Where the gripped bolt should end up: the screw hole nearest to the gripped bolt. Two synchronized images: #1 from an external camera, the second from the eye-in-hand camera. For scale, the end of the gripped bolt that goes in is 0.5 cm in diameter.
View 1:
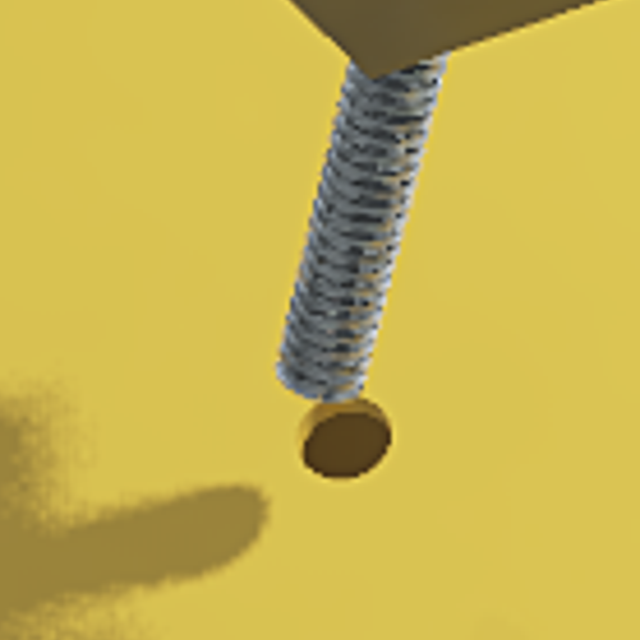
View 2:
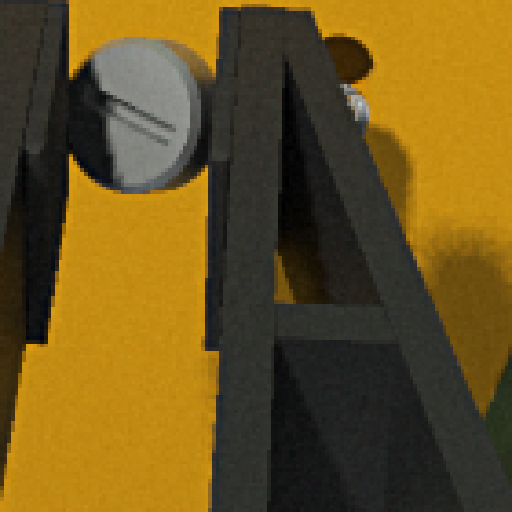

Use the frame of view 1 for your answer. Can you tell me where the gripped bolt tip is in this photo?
(318, 379)

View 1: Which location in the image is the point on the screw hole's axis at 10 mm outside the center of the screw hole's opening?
(313, 345)

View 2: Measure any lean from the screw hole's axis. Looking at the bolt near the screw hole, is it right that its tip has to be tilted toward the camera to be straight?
Yes

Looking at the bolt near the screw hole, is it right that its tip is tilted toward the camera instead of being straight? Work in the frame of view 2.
No

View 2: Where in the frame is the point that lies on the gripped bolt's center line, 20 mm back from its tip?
(228, 115)

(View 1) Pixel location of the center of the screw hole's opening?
(343, 437)

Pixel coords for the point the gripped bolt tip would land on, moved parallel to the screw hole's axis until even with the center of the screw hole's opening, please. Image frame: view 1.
(340, 447)

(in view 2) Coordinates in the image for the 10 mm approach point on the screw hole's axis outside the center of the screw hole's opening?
(330, 128)

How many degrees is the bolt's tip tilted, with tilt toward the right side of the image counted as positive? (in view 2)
22°

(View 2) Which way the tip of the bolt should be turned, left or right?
It should be turned to the left.

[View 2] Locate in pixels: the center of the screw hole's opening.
(339, 66)

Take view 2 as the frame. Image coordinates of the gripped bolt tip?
(340, 117)

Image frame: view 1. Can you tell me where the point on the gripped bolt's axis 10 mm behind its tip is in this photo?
(357, 224)

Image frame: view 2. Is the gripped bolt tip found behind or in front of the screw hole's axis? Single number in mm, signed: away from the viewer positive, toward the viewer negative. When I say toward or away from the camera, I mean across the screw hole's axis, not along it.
0.3

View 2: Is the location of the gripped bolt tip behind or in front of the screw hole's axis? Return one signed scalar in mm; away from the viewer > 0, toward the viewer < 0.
0.3

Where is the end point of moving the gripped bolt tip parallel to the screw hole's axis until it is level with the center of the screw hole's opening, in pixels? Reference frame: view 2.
(346, 70)

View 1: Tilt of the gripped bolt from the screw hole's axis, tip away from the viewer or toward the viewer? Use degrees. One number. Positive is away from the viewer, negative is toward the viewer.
-21

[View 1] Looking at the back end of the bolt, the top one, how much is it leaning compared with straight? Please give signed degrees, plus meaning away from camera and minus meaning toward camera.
+21°
